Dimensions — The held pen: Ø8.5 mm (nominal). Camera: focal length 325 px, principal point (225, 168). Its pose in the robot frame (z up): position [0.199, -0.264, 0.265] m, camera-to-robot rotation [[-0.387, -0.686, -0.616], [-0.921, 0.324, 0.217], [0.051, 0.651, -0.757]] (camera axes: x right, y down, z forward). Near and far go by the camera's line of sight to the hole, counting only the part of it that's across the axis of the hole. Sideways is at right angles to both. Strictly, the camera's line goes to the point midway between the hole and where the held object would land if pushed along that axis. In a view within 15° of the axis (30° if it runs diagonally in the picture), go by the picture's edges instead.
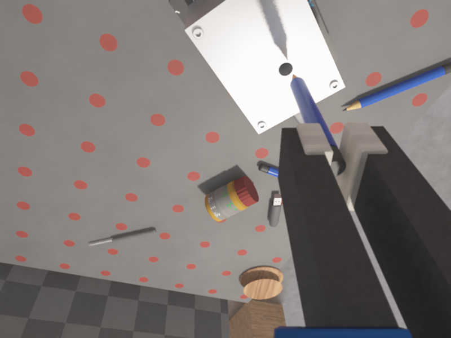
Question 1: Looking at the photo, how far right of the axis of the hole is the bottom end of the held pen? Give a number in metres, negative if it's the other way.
0.003
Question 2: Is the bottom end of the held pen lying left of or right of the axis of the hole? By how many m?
right, 0.003 m
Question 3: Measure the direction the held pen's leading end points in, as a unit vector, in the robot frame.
[-0.11, -0.03, -0.99]
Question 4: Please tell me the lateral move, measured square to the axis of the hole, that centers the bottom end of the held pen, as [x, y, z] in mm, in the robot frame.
[1.0, 2.8, 0.0]
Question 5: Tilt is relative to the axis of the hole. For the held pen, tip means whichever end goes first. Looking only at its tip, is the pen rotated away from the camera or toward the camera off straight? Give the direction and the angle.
Away from the camera, 6°
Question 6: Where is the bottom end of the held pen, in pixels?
(293, 74)
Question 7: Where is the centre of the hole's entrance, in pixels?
(285, 69)
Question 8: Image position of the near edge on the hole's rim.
(282, 63)
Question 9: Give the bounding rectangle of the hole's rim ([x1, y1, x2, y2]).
[278, 62, 293, 76]
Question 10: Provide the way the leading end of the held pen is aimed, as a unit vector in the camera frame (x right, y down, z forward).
[0.02, -0.58, 0.81]
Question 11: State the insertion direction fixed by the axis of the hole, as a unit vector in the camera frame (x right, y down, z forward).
[-0.05, -0.65, 0.76]
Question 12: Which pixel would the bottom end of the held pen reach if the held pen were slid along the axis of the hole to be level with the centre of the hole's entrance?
(290, 69)
